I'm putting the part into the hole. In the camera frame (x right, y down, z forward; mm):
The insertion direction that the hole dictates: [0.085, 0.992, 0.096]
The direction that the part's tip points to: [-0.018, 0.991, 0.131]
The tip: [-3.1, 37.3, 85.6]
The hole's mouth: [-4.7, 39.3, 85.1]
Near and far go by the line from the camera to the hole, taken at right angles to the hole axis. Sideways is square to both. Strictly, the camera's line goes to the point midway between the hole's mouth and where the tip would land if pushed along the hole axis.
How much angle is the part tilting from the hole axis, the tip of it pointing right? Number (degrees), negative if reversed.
-5.7
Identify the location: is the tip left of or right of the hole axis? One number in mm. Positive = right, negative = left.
2
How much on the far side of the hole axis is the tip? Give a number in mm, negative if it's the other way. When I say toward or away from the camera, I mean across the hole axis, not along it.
1
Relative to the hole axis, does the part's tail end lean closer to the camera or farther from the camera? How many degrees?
Closer, 2.6°
